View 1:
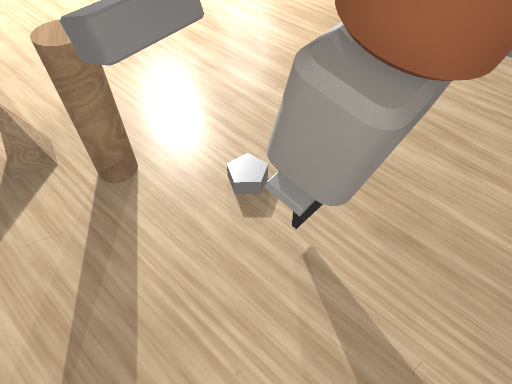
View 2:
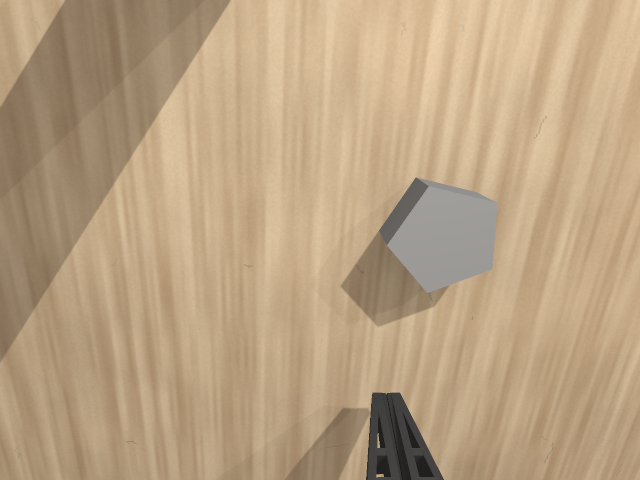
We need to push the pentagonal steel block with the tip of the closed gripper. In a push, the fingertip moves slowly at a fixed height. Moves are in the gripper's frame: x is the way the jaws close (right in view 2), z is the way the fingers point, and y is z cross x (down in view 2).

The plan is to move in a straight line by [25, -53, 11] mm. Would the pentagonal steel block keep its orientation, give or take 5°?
No

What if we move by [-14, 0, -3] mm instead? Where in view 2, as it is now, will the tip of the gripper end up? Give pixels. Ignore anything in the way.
[346, 403]
